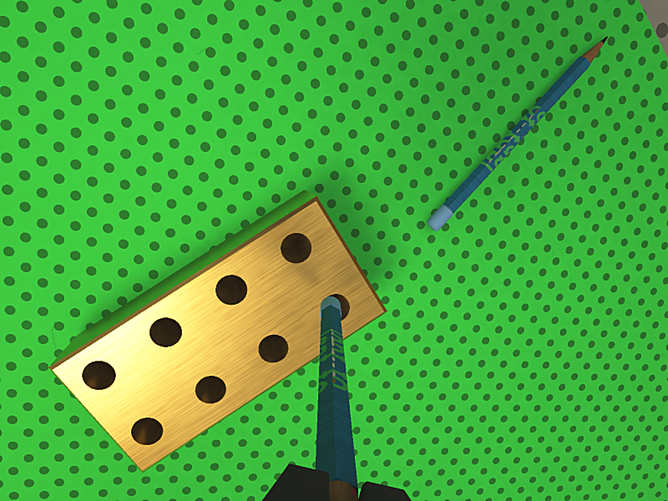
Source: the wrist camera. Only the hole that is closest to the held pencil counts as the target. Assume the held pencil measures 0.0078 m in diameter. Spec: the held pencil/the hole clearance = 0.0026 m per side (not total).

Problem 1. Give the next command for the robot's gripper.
Tilt the held pencil's back end 10 degrees right and 2 degrees down in the image, pivoting on its leading end. Move the held pencil 6.0 mm right and 7.9 mm down in the image. Then push it straight in.
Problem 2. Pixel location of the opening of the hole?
(335, 308)
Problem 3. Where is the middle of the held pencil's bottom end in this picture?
(330, 305)
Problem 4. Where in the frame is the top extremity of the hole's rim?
(335, 293)
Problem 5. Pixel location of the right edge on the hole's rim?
(349, 307)
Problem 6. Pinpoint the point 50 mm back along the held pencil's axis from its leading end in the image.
(331, 352)
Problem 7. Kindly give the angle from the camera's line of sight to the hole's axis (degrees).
21 degrees
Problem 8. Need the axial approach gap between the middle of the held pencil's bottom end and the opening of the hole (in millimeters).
20.4 mm
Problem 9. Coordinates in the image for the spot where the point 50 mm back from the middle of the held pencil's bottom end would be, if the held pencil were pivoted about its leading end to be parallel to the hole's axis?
(362, 356)
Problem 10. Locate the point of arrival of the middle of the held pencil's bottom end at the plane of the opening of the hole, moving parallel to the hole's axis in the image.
(321, 291)
